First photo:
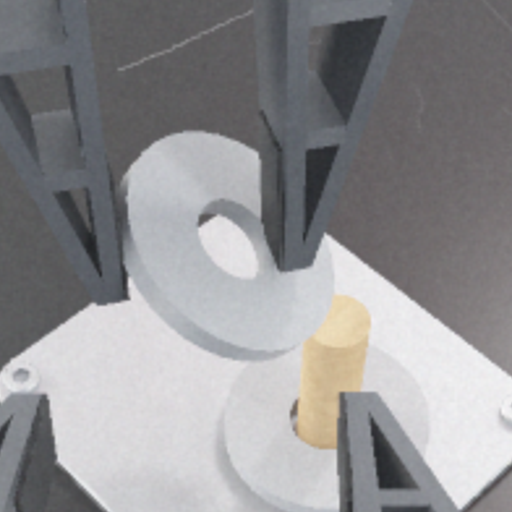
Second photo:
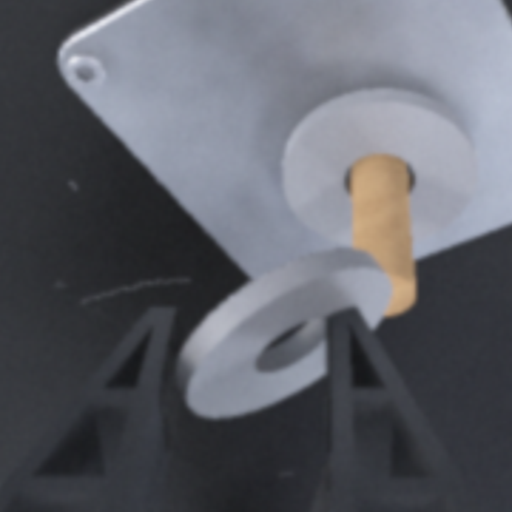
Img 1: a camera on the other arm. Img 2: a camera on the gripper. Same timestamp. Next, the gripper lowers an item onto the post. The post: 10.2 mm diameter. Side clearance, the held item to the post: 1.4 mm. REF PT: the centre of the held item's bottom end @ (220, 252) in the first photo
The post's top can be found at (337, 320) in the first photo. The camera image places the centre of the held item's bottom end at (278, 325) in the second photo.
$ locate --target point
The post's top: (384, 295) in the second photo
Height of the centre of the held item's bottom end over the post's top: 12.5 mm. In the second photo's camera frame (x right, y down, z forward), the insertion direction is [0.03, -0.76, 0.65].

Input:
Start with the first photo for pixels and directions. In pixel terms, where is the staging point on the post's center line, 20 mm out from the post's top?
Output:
(347, 234)
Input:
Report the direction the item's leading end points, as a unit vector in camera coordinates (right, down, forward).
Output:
[-0.55, 0.39, 0.74]
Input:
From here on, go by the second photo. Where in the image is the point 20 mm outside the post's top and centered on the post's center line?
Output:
(388, 394)
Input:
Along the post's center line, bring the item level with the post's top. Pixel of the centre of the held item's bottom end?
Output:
(281, 265)
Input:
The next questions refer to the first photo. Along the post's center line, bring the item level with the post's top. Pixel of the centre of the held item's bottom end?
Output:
(221, 304)
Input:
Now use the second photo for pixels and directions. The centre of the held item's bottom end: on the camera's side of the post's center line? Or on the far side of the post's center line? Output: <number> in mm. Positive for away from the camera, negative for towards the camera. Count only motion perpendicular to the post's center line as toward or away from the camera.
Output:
-7
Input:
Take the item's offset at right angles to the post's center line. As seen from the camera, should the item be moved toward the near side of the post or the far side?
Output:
far
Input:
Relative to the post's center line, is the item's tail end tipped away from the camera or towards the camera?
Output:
Away
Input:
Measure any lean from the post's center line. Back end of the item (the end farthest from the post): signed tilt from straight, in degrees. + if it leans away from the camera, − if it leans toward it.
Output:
14°
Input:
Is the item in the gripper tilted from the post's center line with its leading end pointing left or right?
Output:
Left
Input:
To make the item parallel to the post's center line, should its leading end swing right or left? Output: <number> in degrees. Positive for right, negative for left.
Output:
31
